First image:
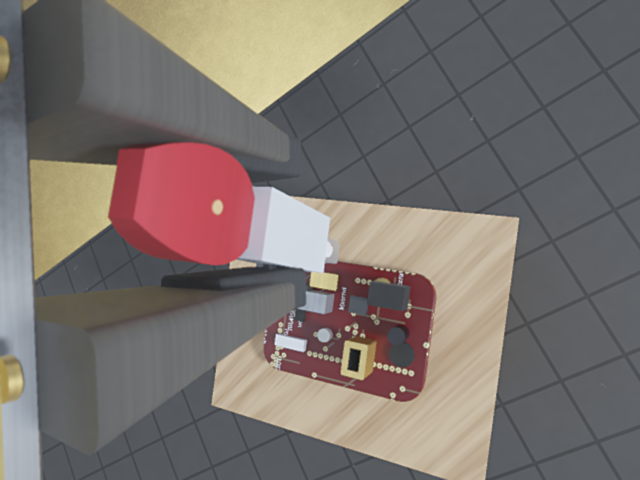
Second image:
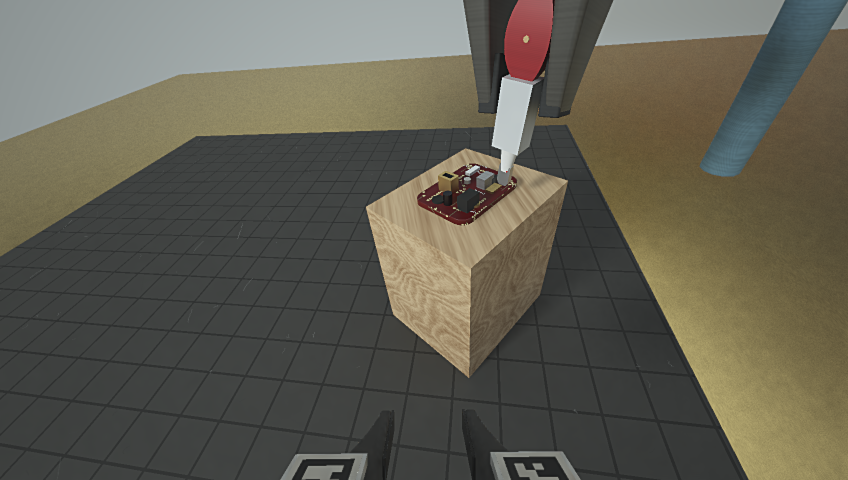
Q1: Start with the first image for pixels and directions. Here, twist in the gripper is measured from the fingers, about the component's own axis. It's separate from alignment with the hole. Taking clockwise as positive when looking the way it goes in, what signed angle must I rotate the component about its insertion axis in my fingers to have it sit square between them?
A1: -6°
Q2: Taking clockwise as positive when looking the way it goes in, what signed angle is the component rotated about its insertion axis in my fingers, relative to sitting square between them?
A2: 6°
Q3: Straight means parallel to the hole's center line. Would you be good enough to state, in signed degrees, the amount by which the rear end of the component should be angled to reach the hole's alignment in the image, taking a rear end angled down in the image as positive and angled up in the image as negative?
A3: +5°
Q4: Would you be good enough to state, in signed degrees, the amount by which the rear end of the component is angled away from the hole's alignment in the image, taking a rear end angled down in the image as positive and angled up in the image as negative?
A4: -5°
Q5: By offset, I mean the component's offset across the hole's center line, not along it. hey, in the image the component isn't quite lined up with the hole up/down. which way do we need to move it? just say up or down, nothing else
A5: down
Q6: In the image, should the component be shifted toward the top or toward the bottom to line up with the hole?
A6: Toward the bottom
